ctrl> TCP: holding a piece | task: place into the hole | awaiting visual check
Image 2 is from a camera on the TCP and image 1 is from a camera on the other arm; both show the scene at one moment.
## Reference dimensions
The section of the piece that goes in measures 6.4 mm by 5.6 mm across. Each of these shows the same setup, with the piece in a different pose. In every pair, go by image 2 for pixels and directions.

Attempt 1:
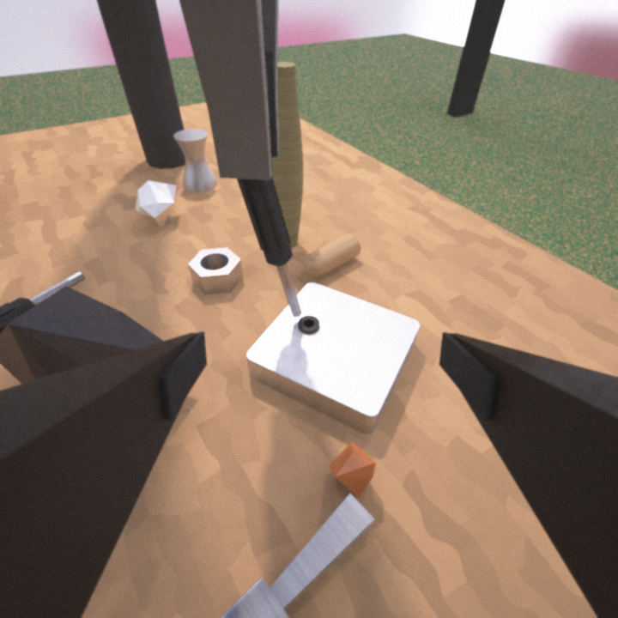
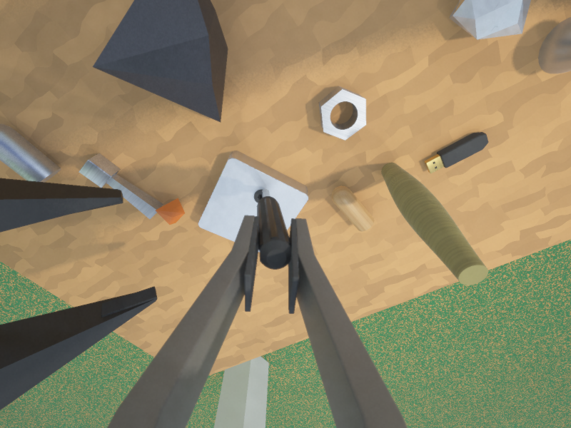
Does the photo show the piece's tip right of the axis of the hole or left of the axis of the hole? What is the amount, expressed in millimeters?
right, 2.7 mm
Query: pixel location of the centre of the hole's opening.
(261, 197)
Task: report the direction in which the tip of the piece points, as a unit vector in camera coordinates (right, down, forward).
[-0.12, -0.31, 0.94]

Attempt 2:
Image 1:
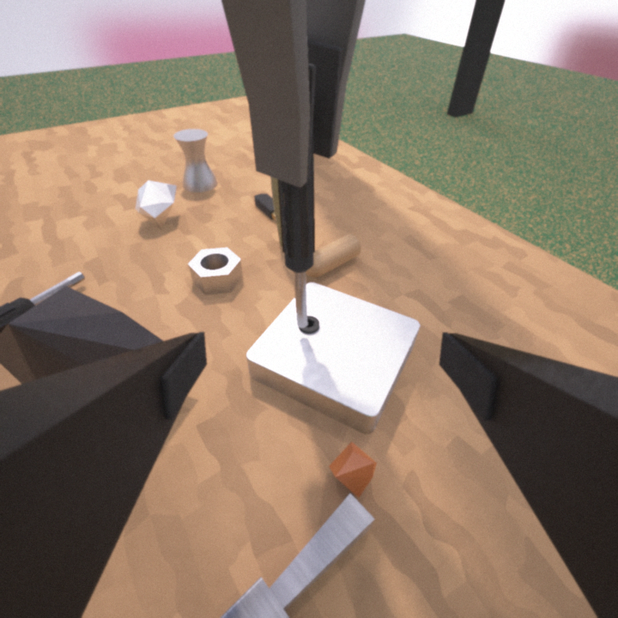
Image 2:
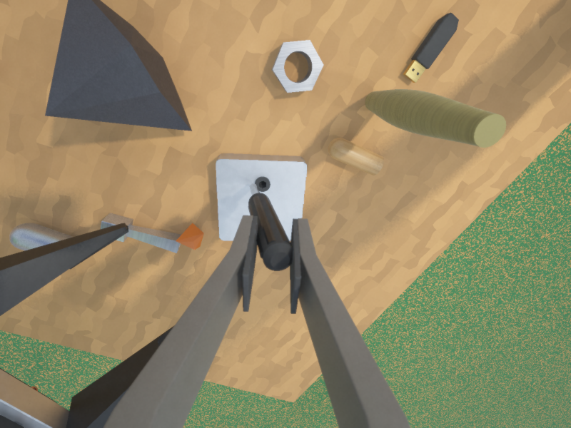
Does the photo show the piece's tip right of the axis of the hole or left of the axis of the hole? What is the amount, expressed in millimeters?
left, 8.0 mm
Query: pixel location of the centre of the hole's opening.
(262, 184)
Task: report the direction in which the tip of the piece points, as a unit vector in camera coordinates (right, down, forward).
[-0.22, -0.36, 0.91]

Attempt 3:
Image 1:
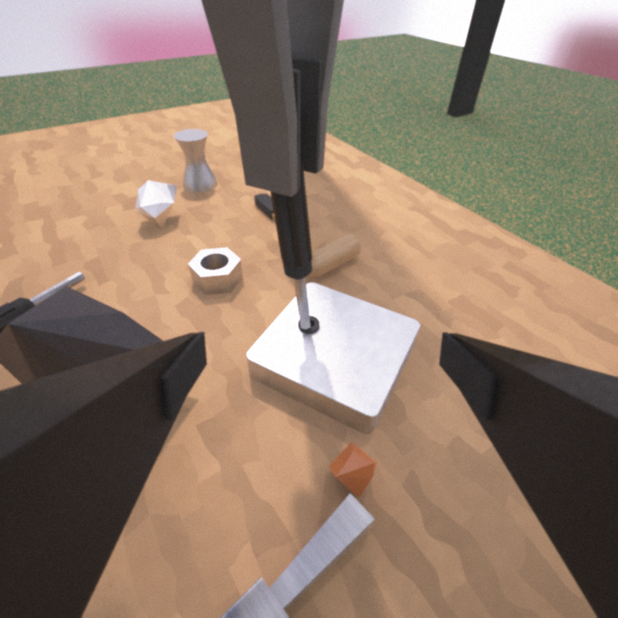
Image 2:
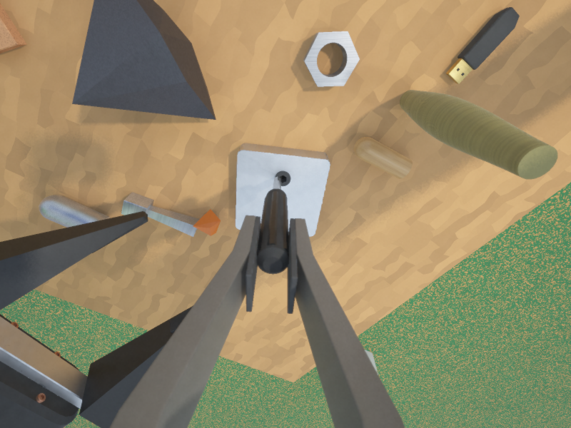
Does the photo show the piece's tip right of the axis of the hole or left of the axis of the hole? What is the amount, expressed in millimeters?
left, 4.4 mm
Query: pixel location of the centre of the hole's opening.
(282, 179)
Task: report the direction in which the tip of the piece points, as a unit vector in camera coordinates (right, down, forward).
[-0.01, -0.42, 0.91]

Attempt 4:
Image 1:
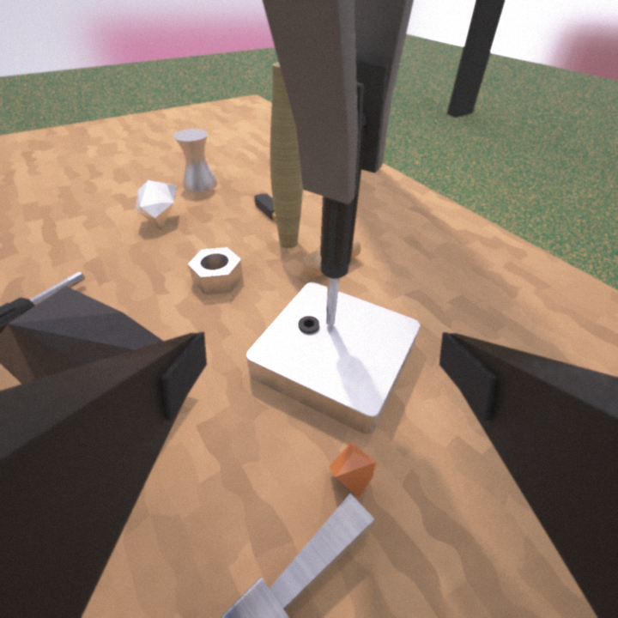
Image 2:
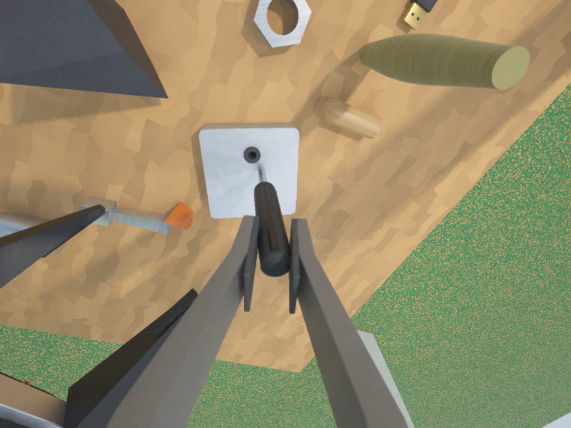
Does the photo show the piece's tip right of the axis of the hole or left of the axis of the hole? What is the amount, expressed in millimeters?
right, 5.6 mm
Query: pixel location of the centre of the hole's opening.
(252, 155)
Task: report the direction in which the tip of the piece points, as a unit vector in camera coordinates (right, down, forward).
[-0.14, -0.52, 0.84]
